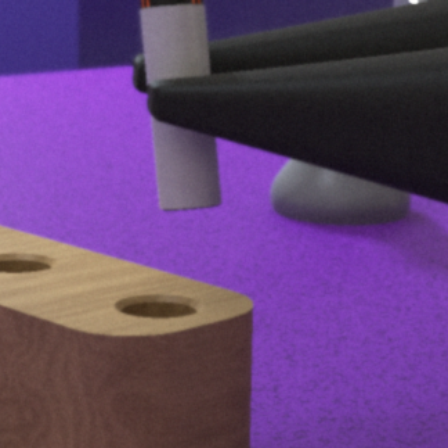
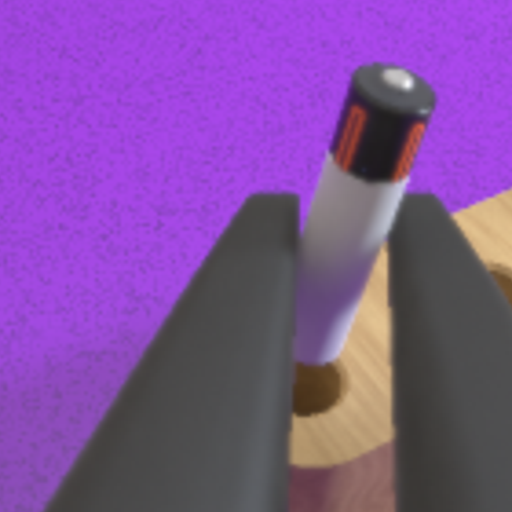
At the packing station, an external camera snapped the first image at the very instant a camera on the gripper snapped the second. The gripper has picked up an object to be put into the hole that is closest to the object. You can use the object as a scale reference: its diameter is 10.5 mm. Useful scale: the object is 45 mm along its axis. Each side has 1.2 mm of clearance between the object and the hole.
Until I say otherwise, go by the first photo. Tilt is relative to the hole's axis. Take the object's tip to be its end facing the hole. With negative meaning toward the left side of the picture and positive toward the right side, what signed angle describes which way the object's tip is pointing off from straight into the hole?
+5.9°
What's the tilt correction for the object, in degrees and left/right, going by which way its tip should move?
5.9° left
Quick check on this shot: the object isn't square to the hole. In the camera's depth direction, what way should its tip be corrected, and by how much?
Away from the camera, 8.7°
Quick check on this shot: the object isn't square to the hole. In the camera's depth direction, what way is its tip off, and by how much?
Toward the camera, 8.7°
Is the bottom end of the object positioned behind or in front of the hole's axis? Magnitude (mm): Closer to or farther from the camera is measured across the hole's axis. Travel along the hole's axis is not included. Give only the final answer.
behind, 0.6 mm
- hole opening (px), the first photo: (159, 305)
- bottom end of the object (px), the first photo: (191, 207)
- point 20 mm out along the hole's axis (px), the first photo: (159, 190)
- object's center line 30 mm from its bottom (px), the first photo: (174, 26)
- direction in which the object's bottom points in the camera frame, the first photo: [0.07, 0.99, 0.15]
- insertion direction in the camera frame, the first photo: [-0.05, 0.96, 0.28]
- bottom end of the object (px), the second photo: (306, 338)
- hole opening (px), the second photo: (302, 379)
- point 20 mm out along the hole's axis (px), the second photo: (311, 297)
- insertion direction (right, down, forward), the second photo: [-0.10, 0.83, 0.55]
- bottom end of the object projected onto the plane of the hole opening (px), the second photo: (299, 406)
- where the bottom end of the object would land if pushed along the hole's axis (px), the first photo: (190, 305)
